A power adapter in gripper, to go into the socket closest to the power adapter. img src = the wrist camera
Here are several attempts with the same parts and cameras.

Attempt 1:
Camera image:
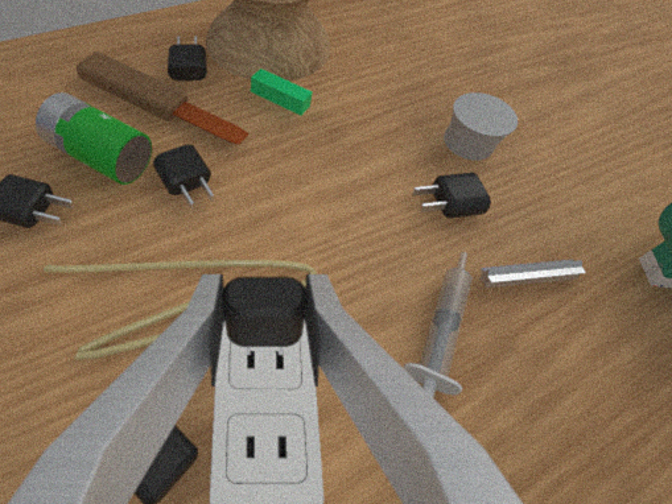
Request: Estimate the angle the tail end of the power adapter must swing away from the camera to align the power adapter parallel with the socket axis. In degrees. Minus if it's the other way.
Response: -4

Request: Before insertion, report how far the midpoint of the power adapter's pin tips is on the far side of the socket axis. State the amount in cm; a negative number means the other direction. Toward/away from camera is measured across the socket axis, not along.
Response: -0.30

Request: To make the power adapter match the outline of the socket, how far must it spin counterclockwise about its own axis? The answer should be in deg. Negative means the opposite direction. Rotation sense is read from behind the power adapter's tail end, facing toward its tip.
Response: 1

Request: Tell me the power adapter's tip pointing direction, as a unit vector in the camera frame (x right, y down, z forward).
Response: [0.00, 0.62, 0.78]

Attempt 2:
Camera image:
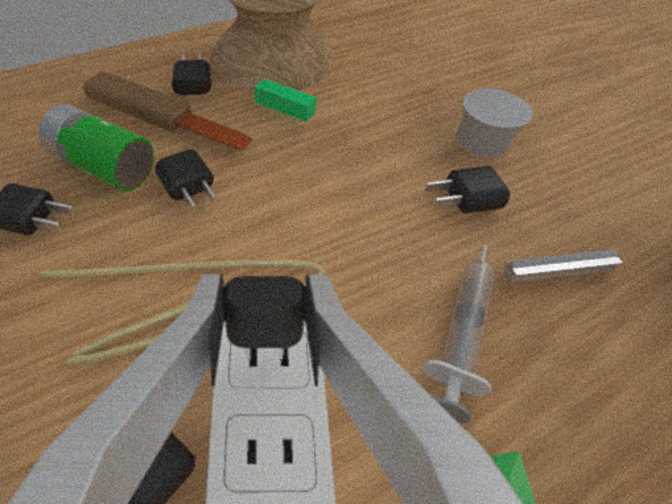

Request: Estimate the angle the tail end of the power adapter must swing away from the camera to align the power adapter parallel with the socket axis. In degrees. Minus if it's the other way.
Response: -2

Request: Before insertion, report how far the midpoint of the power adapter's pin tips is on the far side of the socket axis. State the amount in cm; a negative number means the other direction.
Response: -0.01

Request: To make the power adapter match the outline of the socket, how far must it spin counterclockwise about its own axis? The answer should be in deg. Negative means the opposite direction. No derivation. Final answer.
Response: 0

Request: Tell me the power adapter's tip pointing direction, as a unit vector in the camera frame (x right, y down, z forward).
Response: [0.00, 0.66, 0.75]

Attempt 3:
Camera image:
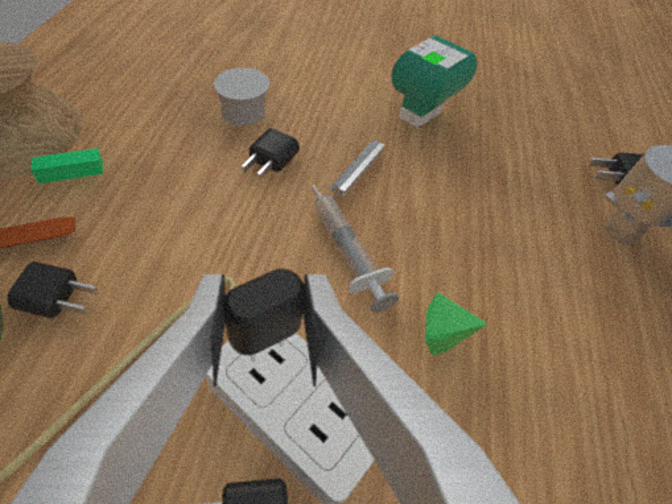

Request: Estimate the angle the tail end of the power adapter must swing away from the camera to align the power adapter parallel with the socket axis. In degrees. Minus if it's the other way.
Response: 0

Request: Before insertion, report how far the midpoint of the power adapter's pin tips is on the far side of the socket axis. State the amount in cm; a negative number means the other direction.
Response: -0.47

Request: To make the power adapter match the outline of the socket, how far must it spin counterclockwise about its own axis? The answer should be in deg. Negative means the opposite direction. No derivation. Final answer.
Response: 18

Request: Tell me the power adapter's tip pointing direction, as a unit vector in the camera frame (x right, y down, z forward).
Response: [0.00, 0.62, 0.78]

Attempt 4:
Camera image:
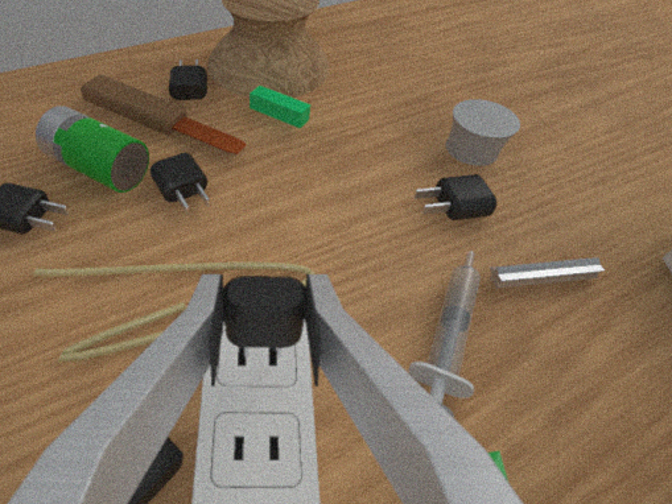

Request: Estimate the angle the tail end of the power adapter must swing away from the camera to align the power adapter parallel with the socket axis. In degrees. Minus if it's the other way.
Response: 0

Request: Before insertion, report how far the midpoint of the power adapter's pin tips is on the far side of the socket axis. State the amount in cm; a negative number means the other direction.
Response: -0.13

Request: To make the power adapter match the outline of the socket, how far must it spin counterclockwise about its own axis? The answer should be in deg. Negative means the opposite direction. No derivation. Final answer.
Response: 0

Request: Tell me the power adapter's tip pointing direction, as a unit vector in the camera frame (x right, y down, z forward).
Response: [-0.02, 0.65, 0.76]

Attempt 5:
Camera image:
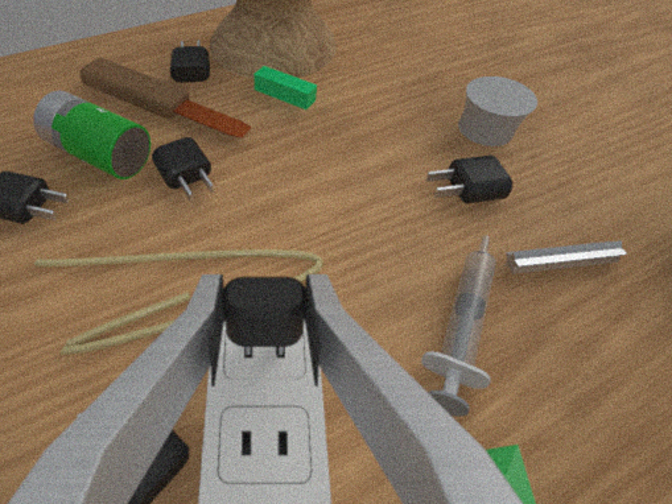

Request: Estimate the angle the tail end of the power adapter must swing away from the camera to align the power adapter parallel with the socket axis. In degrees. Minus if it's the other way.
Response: 0

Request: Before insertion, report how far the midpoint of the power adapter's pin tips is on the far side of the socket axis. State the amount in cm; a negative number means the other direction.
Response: 0.00

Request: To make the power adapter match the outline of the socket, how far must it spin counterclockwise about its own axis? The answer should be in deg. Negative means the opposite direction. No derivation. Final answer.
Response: 0

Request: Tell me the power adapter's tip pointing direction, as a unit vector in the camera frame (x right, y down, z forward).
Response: [0.00, 0.62, 0.78]

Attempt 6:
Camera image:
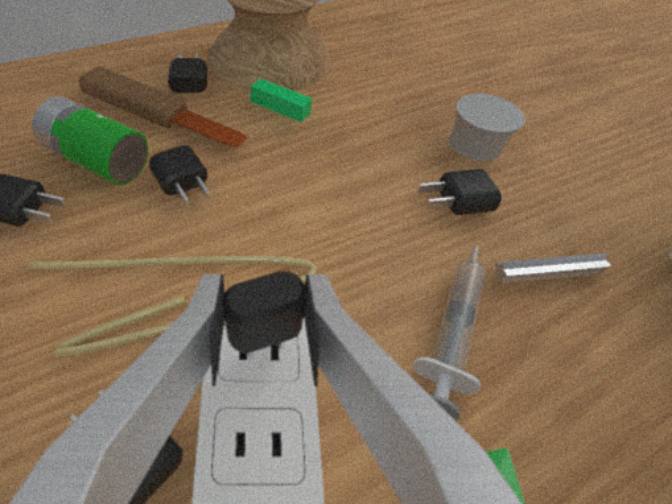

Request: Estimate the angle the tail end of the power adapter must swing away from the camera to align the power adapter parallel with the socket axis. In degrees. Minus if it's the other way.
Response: 2

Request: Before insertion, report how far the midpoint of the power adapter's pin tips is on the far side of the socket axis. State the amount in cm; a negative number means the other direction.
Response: 0.03

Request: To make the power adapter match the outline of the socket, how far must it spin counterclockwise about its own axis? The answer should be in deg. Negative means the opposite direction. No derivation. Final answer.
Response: -19

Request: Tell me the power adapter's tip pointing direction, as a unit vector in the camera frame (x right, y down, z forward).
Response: [0.00, 0.62, 0.78]

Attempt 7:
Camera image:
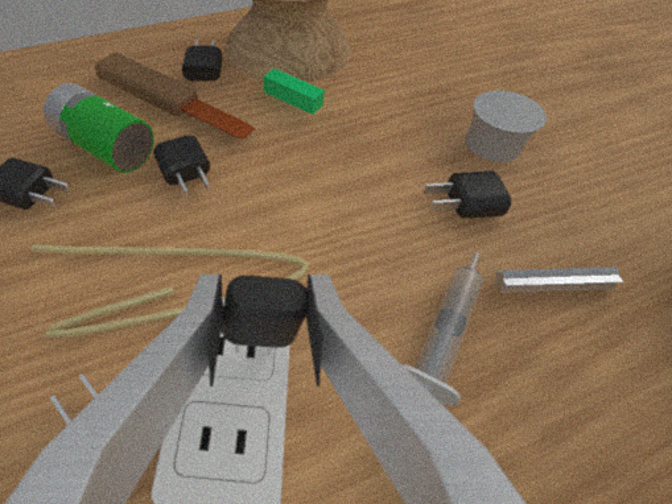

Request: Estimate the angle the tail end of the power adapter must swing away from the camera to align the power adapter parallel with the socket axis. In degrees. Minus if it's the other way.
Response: 2

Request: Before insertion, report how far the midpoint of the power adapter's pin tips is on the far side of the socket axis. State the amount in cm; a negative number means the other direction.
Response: -0.18

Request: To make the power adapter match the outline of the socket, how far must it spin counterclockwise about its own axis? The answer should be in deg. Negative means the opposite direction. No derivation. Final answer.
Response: -5

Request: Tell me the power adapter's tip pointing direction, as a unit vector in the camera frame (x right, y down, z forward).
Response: [-0.15, 0.61, 0.78]

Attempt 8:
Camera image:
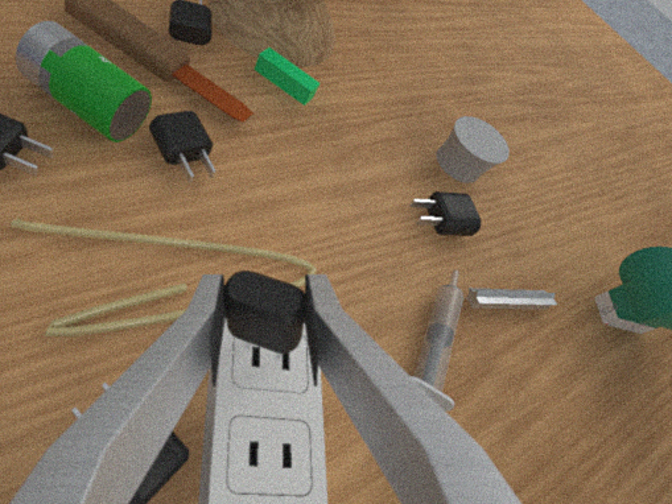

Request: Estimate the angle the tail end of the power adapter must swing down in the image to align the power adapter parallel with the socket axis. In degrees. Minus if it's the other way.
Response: 6

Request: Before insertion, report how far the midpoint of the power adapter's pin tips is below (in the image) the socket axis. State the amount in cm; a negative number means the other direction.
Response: -0.25

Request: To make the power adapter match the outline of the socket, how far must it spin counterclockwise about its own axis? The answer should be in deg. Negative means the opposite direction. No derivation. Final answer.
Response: 21

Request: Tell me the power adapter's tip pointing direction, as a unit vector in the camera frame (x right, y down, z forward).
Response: [0.00, 0.62, 0.78]
